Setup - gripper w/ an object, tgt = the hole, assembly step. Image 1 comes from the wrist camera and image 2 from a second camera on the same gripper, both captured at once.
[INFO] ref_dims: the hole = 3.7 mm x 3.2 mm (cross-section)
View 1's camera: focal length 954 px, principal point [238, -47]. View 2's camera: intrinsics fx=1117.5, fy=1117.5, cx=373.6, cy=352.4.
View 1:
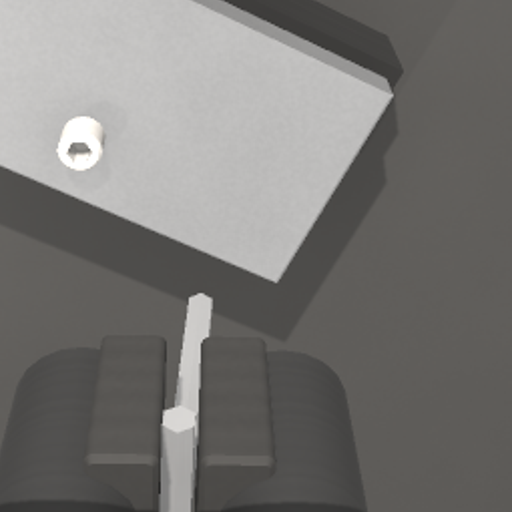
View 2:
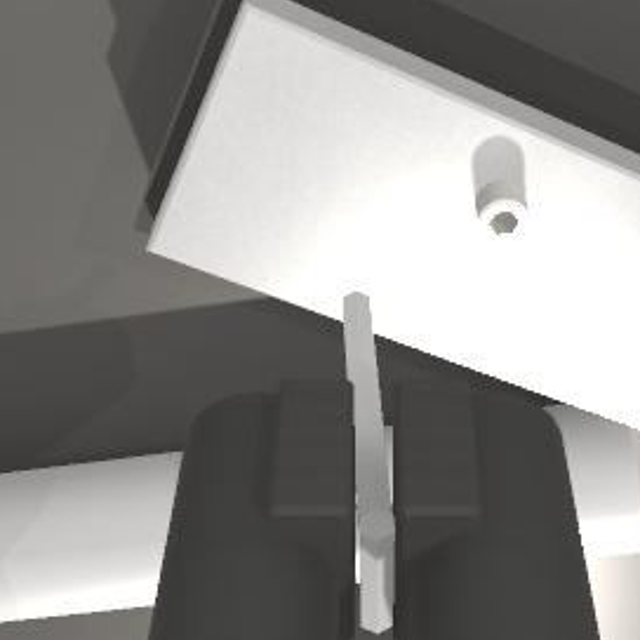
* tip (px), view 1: [200, 303]
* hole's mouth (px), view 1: [79, 152]
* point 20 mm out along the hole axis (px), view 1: [58, 234]
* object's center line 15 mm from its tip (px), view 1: [190, 392]
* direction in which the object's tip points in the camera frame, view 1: [0.04, -0.28, 0.96]
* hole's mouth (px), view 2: [504, 223]
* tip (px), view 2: [355, 301]
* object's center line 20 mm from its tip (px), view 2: [368, 442]
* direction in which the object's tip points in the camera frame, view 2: [-0.07, -0.65, 0.75]
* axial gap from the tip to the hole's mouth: 24.3 mm
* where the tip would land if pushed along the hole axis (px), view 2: [358, 178]
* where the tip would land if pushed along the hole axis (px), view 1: [201, 193]
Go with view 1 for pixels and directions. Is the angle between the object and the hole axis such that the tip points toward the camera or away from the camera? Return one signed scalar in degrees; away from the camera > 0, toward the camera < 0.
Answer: 1
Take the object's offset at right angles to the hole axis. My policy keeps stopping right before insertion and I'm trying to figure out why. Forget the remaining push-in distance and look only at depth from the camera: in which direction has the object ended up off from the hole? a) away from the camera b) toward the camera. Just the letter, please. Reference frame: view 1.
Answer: a
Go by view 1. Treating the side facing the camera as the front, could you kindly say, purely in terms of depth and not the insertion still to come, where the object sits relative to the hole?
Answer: Behind it
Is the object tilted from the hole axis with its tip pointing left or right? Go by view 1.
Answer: right
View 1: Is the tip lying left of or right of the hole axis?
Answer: right
